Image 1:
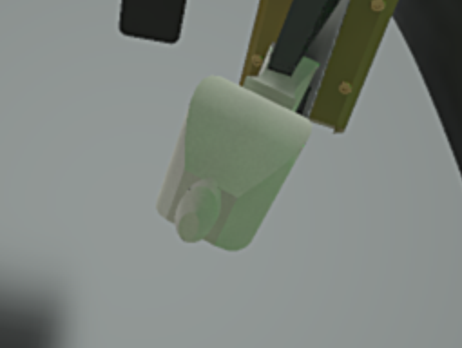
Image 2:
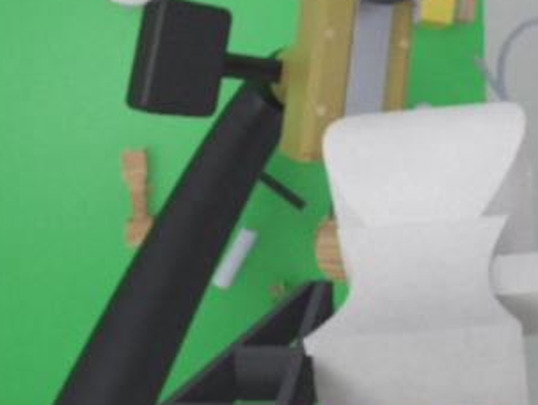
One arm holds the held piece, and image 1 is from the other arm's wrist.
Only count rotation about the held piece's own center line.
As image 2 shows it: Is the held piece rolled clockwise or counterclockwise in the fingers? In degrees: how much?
Counterclockwise, 8°
